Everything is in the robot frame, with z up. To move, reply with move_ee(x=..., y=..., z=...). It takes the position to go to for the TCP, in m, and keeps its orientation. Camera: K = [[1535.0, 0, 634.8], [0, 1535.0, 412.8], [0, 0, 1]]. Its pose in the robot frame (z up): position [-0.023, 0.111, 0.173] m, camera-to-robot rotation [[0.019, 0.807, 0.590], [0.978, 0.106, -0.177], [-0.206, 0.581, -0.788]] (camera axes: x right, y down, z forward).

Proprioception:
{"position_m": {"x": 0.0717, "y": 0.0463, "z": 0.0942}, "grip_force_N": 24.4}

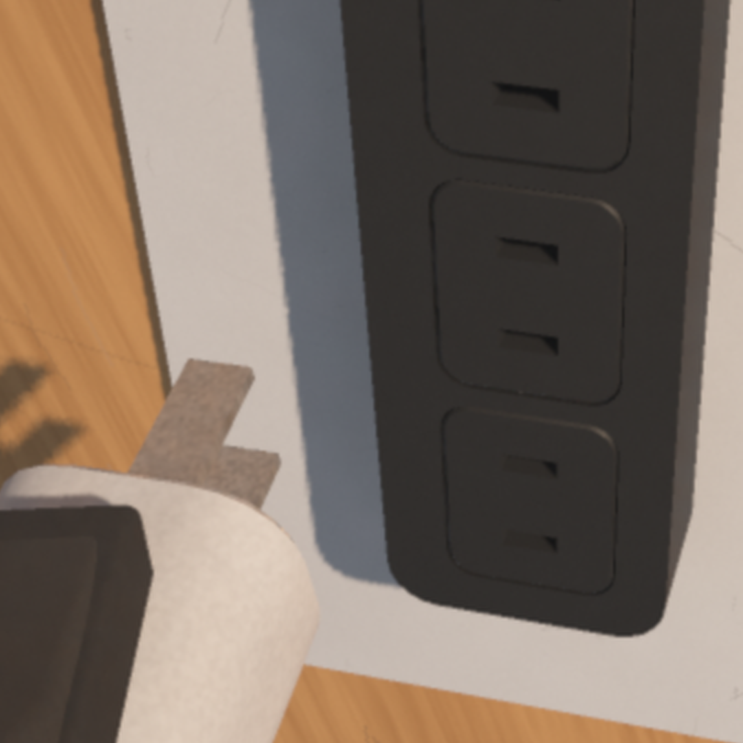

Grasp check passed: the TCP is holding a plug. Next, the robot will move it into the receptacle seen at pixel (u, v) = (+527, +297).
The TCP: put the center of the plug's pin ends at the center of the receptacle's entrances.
move_ee(x=0.0805, y=0.0644, z=0.0558)

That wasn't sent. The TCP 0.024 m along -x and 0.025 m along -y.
move_ee(x=0.0477, y=0.0213, z=0.0942)
